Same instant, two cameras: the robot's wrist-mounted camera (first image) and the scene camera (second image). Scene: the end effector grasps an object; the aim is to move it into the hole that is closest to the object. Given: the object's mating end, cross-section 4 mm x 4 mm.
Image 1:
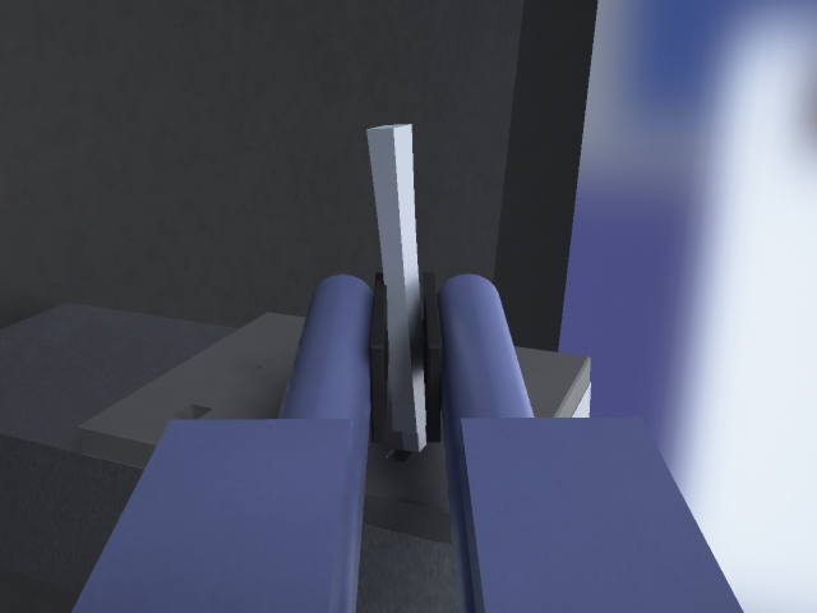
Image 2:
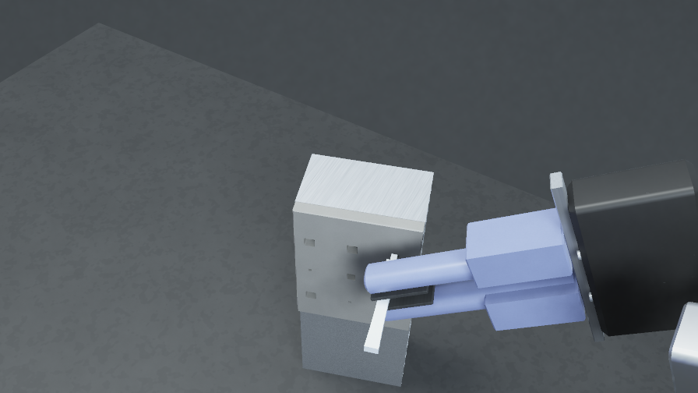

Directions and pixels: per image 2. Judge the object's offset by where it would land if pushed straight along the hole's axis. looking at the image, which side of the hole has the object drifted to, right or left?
left
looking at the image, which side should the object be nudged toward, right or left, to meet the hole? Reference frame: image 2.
right
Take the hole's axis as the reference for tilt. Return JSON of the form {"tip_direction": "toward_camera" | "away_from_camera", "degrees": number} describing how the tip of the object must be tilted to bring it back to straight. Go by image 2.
{"tip_direction": "away_from_camera", "degrees": 4}
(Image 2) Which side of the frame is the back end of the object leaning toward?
Left
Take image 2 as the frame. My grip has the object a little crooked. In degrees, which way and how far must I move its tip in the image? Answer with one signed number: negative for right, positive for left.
2°
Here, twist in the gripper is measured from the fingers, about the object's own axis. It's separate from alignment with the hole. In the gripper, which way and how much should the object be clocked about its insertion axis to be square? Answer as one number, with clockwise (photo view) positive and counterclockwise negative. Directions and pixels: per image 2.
-25°
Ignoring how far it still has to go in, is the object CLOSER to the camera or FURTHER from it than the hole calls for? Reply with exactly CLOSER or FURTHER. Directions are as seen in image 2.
CLOSER
